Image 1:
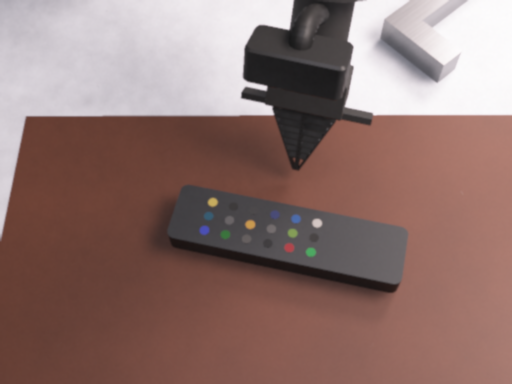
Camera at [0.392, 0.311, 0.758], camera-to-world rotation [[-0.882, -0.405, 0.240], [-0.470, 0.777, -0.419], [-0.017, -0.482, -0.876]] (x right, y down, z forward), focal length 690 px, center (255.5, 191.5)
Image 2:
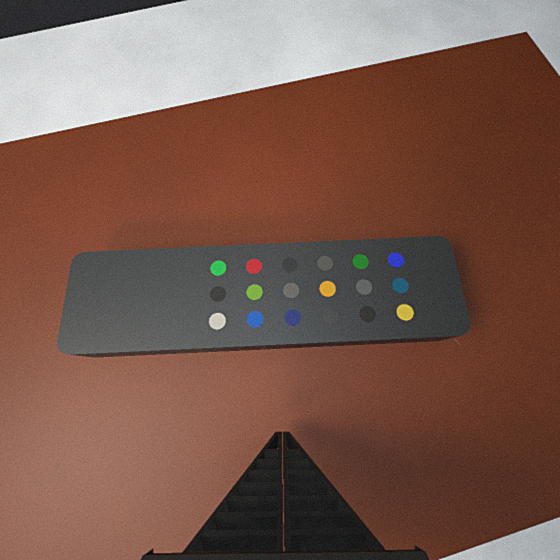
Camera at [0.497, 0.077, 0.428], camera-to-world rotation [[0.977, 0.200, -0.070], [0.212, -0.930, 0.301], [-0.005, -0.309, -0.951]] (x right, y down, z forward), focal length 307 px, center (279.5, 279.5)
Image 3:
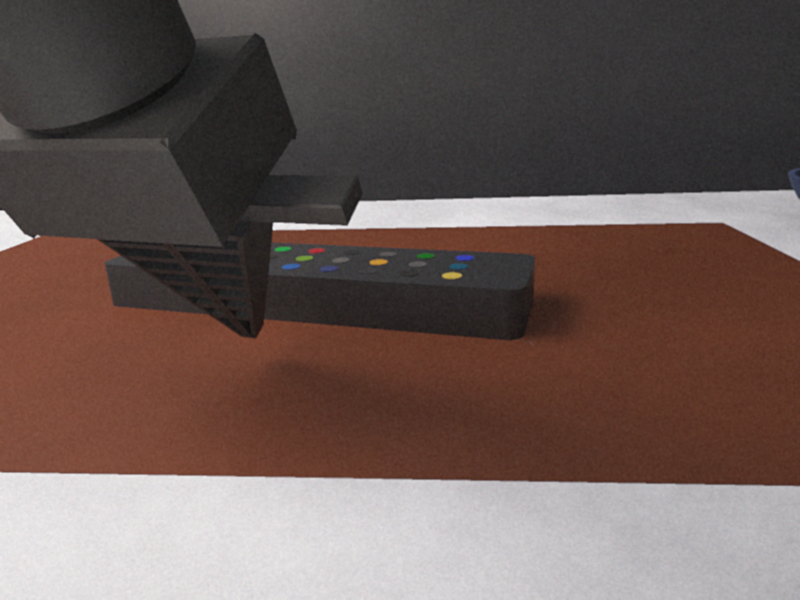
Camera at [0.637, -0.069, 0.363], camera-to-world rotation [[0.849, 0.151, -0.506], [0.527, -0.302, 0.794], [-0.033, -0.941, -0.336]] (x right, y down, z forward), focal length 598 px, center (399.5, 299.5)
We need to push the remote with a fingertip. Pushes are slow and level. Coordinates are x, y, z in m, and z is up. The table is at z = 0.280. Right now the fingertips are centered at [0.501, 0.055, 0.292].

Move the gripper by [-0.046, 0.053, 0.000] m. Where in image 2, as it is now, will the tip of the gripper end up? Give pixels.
[209, 289]

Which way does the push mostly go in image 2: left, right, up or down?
up

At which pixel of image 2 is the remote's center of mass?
[264, 297]

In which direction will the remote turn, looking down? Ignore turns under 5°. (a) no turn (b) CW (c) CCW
b

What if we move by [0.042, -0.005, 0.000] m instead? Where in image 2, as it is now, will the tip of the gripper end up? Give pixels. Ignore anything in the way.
[385, 478]
